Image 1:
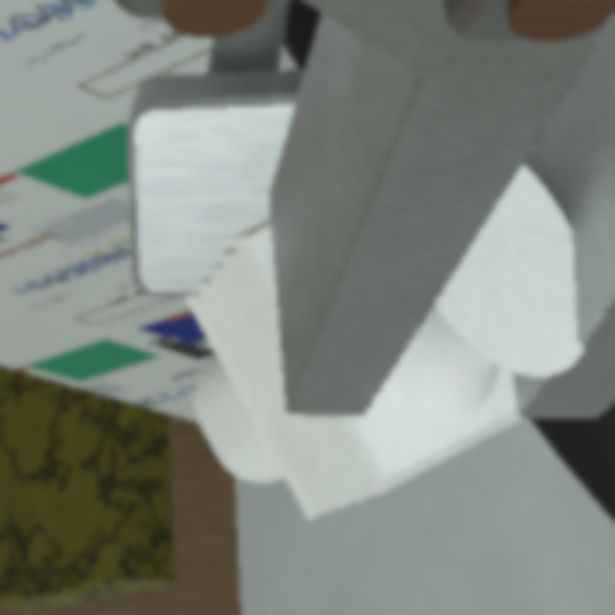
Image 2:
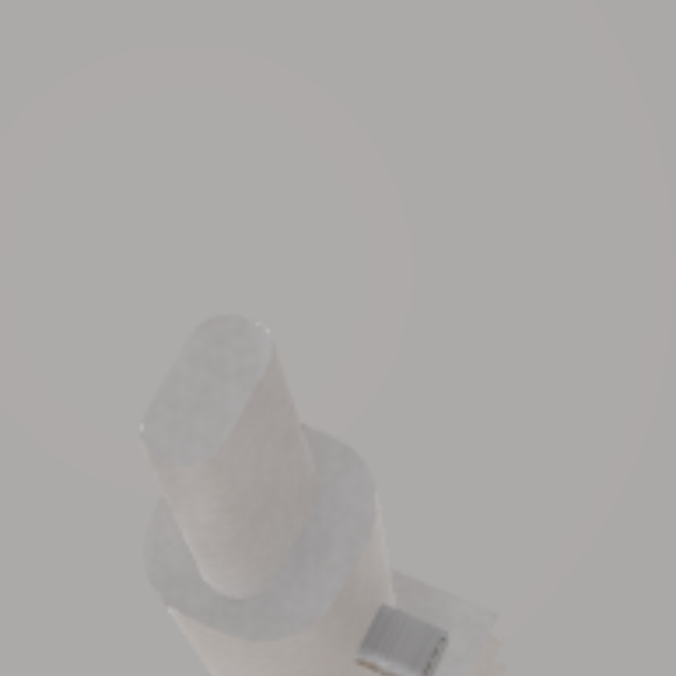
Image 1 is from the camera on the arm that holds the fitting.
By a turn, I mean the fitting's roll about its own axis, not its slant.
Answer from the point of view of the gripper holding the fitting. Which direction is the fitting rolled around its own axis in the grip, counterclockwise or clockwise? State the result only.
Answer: Counterclockwise
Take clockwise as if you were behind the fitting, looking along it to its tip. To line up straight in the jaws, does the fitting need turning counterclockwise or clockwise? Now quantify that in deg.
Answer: 28° clockwise
